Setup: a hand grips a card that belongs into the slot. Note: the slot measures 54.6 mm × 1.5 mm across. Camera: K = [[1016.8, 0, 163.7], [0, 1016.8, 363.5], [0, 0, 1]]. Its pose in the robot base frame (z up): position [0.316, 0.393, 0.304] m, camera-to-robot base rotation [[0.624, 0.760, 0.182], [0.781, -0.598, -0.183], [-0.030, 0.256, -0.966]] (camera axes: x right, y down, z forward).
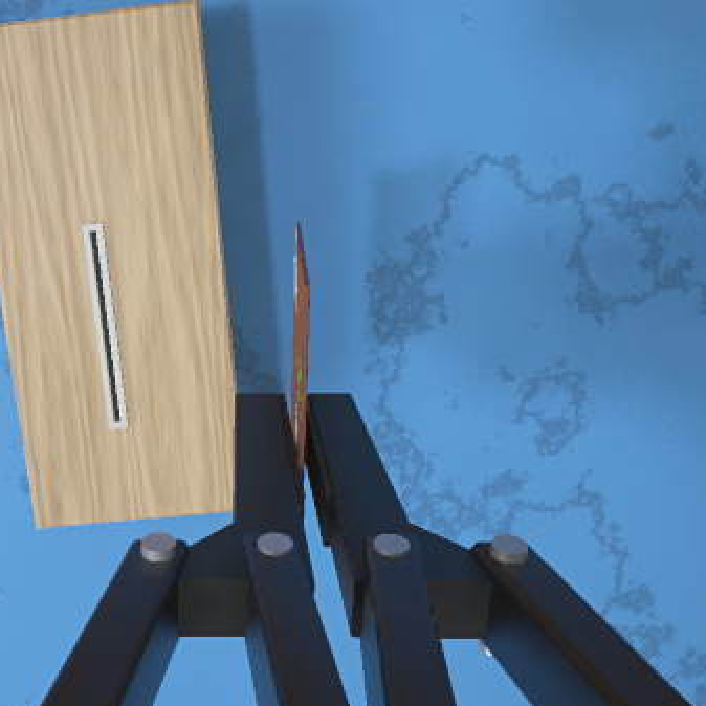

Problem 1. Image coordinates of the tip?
(294, 337)

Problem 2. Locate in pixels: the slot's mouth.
(105, 329)

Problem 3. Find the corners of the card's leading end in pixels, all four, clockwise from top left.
(295, 228), (299, 228), (293, 441), (289, 441)

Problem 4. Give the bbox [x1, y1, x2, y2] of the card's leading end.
[289, 228, 299, 441]

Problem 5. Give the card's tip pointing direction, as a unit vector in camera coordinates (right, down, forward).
[0.11, -0.24, 0.96]

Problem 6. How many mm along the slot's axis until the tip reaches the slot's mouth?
Can't tell exactly when looking along the axis: probably 32 to 61 mm. A side view would help.

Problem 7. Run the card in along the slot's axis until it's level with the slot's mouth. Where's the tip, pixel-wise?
(280, 302)

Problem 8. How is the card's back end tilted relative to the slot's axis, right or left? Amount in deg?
Left, 5°

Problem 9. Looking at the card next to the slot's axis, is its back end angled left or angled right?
Left

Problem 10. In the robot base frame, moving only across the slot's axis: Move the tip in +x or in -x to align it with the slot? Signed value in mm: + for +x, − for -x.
-23.9

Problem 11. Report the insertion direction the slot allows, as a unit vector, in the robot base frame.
[0.00, 0.00, -1.00]

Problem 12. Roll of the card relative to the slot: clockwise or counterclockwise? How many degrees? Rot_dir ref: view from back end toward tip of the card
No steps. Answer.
Clockwise, 6°

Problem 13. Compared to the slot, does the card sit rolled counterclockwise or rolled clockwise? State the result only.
Clockwise

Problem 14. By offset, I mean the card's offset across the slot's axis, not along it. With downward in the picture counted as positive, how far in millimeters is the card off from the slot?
-7.9 mm

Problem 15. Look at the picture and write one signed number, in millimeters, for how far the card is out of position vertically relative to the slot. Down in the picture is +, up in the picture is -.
-7.9 mm

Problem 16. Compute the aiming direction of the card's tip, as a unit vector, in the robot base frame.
[0.06, 0.05, -1.00]

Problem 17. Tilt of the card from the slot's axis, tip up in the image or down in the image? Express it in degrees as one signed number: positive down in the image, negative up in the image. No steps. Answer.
1
